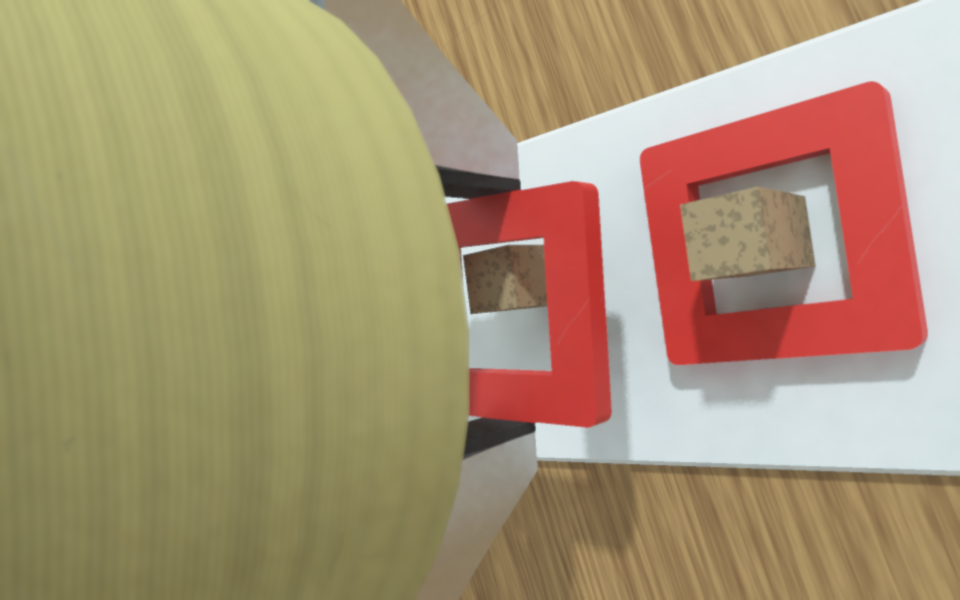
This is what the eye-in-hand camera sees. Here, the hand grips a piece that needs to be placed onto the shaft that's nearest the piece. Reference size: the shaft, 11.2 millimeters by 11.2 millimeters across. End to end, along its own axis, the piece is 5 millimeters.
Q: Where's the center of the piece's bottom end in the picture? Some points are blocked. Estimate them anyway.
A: (511, 306)
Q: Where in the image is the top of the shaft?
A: (488, 280)
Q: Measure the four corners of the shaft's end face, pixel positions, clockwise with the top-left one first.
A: (462, 255), (508, 244), (517, 307), (470, 314)
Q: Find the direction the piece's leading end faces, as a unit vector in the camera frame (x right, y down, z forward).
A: [0.66, -0.05, 0.75]
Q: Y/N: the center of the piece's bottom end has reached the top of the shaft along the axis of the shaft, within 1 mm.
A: Yes
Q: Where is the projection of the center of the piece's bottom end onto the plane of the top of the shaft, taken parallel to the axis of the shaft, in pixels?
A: (512, 306)
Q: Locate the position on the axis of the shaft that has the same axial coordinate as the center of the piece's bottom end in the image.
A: (488, 280)
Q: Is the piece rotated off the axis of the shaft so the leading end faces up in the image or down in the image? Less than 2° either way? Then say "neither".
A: neither
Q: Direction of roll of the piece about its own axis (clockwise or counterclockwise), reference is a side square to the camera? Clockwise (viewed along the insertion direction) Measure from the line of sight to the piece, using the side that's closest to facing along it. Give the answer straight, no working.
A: Clockwise
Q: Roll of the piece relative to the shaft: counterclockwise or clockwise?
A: Clockwise
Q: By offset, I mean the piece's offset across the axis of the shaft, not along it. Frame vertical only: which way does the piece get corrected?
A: Toward the top
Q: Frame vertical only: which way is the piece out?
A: Toward the bottom
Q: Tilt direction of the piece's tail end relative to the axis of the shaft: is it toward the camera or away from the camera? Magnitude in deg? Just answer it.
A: 0°
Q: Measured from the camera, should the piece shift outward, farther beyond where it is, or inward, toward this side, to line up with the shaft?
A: Outward
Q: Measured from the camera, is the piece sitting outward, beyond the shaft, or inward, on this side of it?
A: Inward
